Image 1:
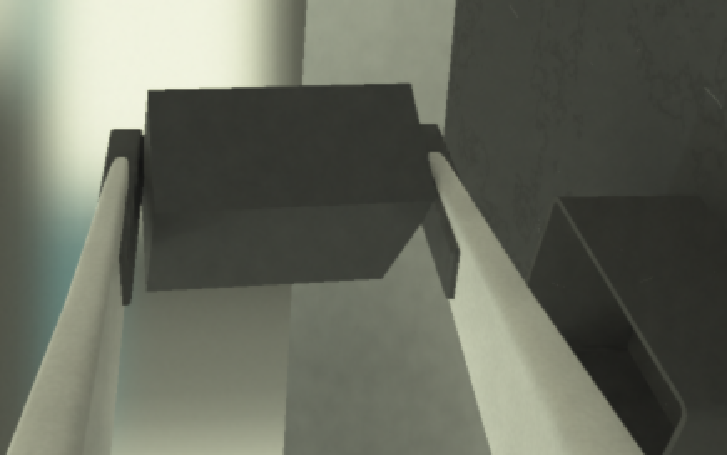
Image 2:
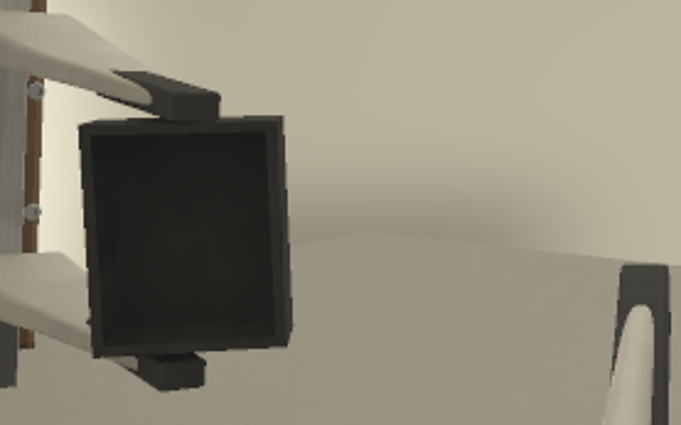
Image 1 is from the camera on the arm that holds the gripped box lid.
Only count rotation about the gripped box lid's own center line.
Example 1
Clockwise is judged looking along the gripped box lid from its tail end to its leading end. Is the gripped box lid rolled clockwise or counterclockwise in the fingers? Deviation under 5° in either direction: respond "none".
clockwise
